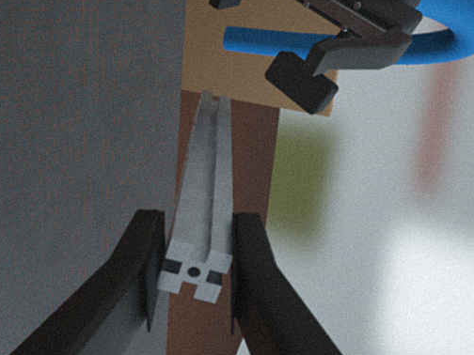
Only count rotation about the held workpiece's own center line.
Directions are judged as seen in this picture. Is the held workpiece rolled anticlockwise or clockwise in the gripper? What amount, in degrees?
clockwise, 16 deg
